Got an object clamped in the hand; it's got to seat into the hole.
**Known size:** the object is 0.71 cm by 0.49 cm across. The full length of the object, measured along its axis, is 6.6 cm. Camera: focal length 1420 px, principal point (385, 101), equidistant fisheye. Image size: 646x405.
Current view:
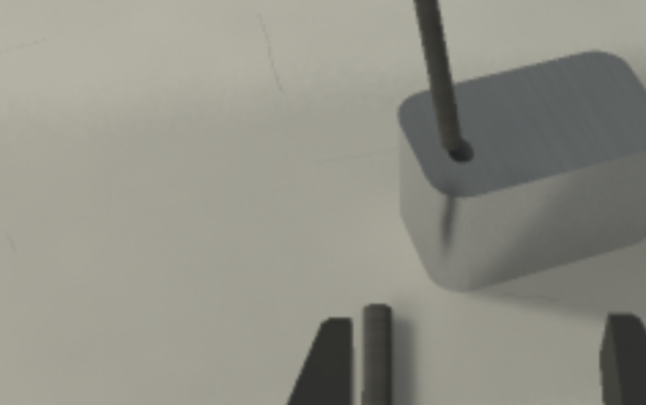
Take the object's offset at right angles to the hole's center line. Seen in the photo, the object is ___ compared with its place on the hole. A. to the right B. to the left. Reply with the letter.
B
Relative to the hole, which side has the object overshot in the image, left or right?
Left
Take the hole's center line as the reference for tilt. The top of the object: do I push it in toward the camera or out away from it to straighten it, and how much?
Out away from the camera, 6 degrees
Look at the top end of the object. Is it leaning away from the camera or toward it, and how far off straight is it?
Toward the camera, 6 degrees
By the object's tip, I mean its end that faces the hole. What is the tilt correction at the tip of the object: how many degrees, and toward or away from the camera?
6° toward the camera
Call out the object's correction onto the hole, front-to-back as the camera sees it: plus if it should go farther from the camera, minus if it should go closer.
+5 mm
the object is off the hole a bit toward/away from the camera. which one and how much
toward, 5 mm
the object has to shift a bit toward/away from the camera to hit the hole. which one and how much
away, 5 mm
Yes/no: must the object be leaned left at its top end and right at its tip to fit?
no
